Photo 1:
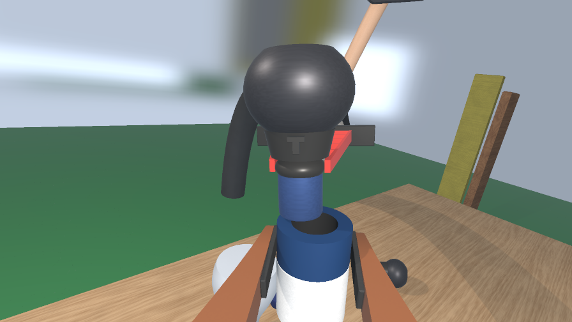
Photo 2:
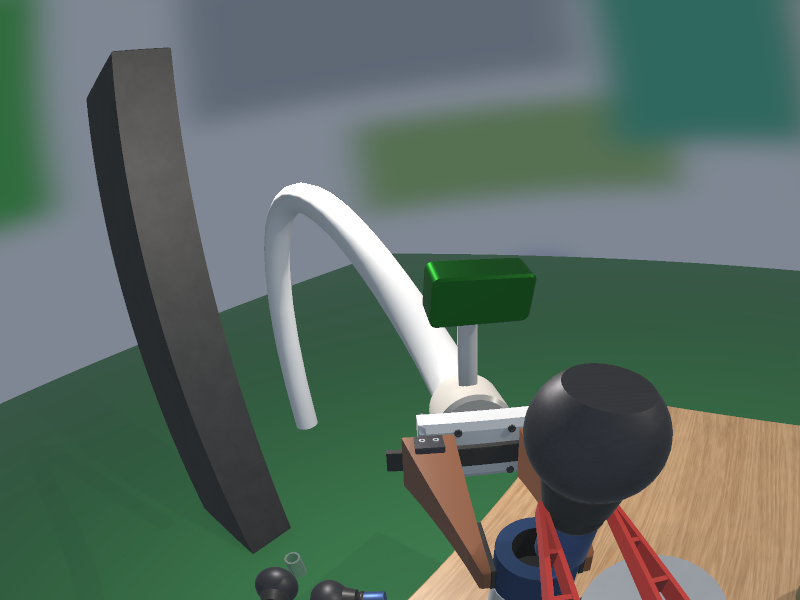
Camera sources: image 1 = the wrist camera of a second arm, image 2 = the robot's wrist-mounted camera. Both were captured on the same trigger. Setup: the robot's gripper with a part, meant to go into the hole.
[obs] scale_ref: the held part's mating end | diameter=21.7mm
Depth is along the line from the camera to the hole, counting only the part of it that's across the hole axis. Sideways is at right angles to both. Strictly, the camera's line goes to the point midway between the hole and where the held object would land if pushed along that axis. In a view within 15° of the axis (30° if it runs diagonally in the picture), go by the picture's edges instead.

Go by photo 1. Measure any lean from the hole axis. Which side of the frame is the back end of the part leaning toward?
Left
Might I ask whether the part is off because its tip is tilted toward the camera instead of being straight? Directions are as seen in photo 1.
Yes
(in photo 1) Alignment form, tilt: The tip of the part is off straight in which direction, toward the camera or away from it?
The tip is off straight by 3.6° toward the camera.
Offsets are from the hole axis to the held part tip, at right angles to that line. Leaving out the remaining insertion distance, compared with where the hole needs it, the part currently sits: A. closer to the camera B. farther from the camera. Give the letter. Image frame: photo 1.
B
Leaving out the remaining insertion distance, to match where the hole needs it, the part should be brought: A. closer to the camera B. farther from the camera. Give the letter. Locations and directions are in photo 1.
A
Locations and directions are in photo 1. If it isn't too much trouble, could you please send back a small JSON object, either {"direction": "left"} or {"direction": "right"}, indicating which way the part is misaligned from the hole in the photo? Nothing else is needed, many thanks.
{"direction": "left"}
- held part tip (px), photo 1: (300, 212)
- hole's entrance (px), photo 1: (314, 221)
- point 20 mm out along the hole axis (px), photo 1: (316, 183)
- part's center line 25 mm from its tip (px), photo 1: (299, 163)
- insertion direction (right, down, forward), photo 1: [-0.02, 0.96, 0.30]
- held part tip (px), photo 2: (560, 550)
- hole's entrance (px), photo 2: (539, 546)
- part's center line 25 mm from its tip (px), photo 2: (575, 507)
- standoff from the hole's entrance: 1.8 mm
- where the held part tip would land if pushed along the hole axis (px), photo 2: (559, 553)
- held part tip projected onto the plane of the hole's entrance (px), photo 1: (300, 215)
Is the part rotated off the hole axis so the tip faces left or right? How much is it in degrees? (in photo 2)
4.2 degrees left
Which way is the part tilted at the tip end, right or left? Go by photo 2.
Left
